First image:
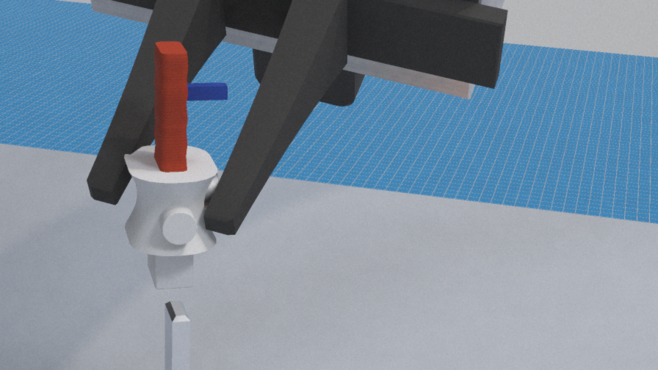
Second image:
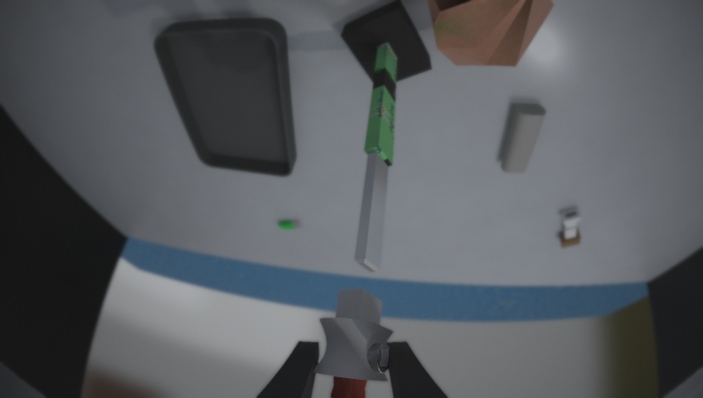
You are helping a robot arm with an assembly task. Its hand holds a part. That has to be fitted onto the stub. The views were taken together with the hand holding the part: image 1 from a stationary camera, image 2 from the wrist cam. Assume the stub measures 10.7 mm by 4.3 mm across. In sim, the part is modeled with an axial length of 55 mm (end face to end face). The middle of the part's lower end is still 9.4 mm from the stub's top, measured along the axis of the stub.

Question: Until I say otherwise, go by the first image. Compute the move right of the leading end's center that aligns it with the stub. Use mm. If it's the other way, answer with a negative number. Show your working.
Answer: Leading end at (169, 276), stub at (177, 308)
Gap along the axis ≈ 9.4 mm
Pushed straight on, it lands at (169, 312)
Its miss has a component of 7.7 px left
Scale that way ≈ 4.23 px/mm
Offset = 7.7 / 4.23 = 1.8 mm
Final answer: +1.8
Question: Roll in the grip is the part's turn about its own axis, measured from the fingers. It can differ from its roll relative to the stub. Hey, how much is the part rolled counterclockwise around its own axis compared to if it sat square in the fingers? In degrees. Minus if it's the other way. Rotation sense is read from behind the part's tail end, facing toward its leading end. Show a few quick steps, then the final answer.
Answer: Across its leading end, its midline runs from (151, 277) to (188, 274)
Square in the fingers, that would run from (152, 273) to (187, 278)
So it's rolled about 30° counterclockwise
Final answer: +30
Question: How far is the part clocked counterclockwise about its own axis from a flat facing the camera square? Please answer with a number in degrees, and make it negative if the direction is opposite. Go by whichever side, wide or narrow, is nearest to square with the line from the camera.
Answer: +8
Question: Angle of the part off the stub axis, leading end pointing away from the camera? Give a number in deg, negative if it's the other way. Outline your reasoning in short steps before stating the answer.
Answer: Leading end at (169, 276)
50 mm back along its center line: (170, 68)
If it were straight, that would be at (170, 68)
The difference has a component of 0.0 px toward the camera
At about 1.09 px/mm, that's 0.0 / 1.09 = 0.0 mm
Its tail end leans asin(0.0 / 50) = 0° that way
Final answer: 0
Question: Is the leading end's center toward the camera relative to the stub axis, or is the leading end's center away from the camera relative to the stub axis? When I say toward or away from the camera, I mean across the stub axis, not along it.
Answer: toward
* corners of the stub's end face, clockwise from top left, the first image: (170, 301), (178, 300), (185, 315), (176, 315)
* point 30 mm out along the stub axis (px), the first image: (178, 189)
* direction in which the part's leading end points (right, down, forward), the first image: [-0.04, 0.94, 0.33]
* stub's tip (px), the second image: (367, 267)
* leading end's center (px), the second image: (361, 296)
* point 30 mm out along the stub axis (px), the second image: (356, 355)
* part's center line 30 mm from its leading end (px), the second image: (350, 384)
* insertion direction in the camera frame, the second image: [0.13, -0.83, 0.55]
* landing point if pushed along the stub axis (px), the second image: (364, 270)
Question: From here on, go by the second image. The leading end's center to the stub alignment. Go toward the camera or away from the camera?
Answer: toward
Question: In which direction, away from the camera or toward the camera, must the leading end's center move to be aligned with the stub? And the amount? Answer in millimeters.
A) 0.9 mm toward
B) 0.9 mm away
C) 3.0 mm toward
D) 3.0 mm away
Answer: C
